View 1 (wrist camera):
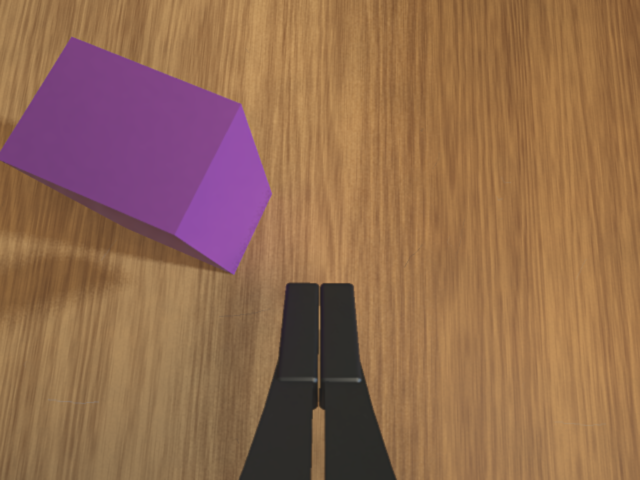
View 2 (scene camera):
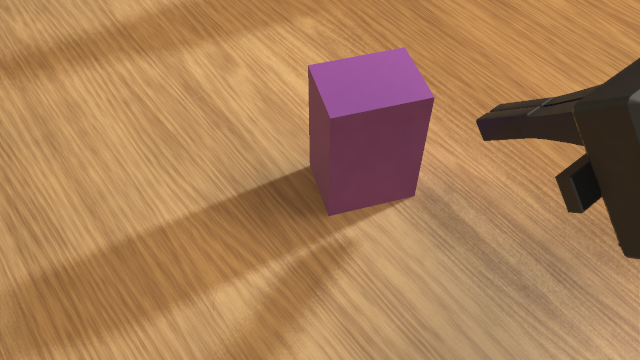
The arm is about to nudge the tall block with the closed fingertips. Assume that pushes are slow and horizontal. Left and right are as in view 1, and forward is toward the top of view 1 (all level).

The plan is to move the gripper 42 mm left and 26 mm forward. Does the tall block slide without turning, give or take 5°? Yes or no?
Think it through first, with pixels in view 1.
The push goes from [319, 297] to [176, 208].
In view 1, it goes mostly left.
The center of mass is at [169, 180]. Projected to the push's height, it's at [160, 171].
The push's line passes below the center of mass.
Pushing left, below the center of mass, turns it clockwise.
Answer: No

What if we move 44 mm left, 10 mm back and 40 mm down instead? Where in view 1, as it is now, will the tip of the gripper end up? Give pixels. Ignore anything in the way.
[198, 332]
